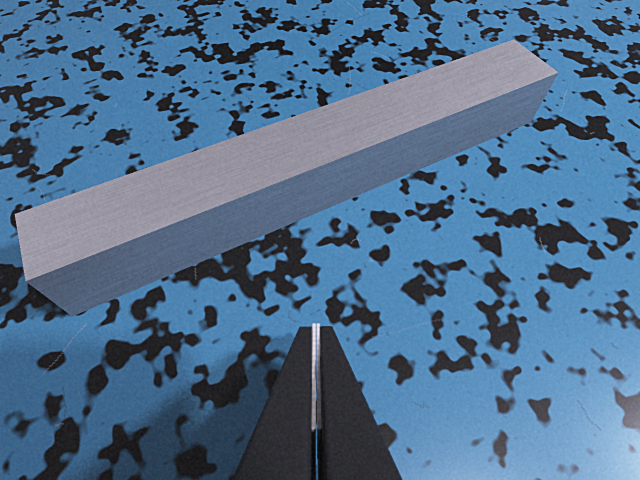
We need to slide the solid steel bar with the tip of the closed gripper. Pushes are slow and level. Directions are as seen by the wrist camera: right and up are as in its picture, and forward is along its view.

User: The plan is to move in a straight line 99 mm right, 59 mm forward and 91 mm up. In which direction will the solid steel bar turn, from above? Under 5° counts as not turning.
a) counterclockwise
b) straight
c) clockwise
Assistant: b

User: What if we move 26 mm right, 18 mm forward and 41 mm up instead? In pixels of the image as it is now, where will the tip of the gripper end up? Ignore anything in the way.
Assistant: (407, 192)
